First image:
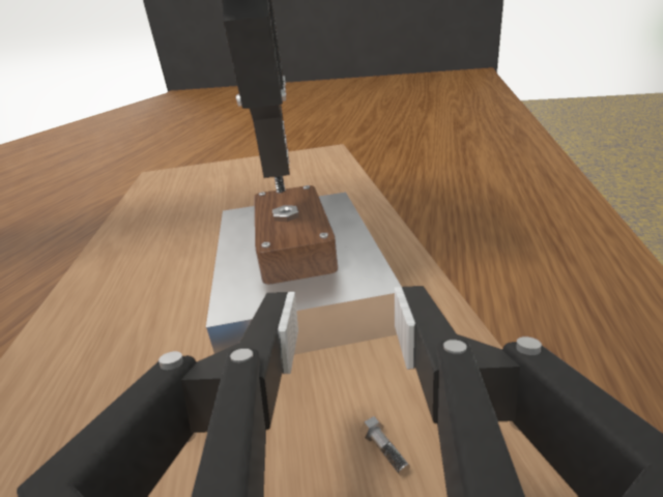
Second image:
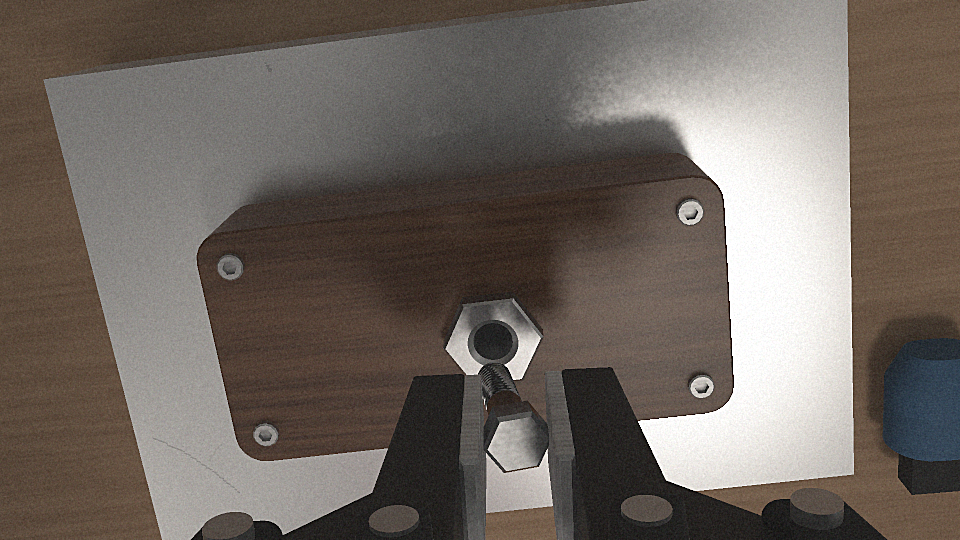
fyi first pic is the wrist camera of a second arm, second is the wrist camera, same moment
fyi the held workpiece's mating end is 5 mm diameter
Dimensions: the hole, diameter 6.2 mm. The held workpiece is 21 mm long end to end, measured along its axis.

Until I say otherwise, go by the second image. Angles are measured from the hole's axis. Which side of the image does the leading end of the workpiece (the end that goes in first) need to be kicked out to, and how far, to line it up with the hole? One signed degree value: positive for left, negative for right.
-8°

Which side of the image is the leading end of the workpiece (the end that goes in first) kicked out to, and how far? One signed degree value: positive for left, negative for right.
8°

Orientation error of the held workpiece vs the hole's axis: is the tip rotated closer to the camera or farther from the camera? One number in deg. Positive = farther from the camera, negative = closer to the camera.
1

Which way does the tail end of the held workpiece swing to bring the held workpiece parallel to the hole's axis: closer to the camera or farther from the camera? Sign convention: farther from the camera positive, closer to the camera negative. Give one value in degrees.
1

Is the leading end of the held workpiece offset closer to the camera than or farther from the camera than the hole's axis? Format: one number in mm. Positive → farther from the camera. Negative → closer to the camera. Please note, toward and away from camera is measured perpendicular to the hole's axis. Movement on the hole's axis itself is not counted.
0.6

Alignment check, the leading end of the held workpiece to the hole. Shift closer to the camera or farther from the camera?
closer
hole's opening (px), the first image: x=285, y=210
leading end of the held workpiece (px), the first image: x=281, y=191
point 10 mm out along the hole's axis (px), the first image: x=282, y=193
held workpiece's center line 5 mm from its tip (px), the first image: x=279, y=183
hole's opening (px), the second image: x=493, y=343
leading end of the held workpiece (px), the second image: x=493, y=377
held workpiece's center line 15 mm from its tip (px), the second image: x=510, y=421
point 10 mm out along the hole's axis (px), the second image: x=493, y=368
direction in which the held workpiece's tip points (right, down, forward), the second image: [-0.13, -0.28, 0.95]
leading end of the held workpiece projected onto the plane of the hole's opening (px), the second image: x=493, y=347
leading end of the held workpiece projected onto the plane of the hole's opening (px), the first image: x=284, y=210
